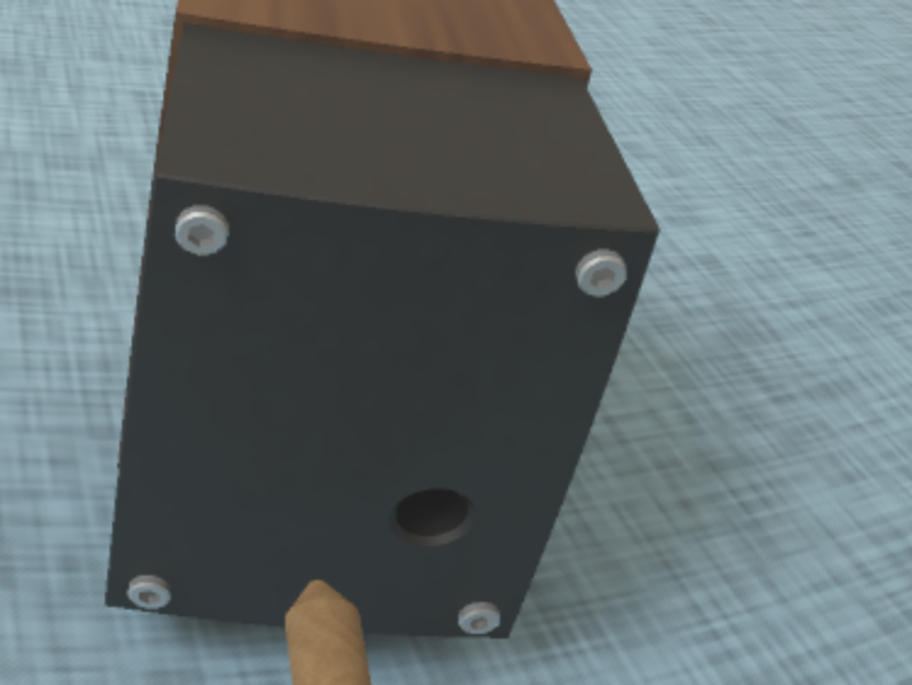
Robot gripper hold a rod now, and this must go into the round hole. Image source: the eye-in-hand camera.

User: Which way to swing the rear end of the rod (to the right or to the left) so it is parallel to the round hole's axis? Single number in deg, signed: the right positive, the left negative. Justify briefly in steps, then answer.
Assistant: Tip at (317, 585)
10 mm back along its center line: (327, 653)
If it were straight, that would be at (320, 650)
The difference has a component of 6.4 px to the right
At about 9.38 px/mm, that's 6.4 / 9.38 = 0.7 mm
Its rear end leans asin(0.7 / 10) = 4° that way, so its tip points to the left
Answer: -4
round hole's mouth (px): (432, 518)
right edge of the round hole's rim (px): (468, 513)
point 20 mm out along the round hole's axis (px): (452, 641)
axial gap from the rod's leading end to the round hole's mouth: 10.5 mm
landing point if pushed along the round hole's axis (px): (314, 522)
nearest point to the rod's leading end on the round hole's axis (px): (442, 579)
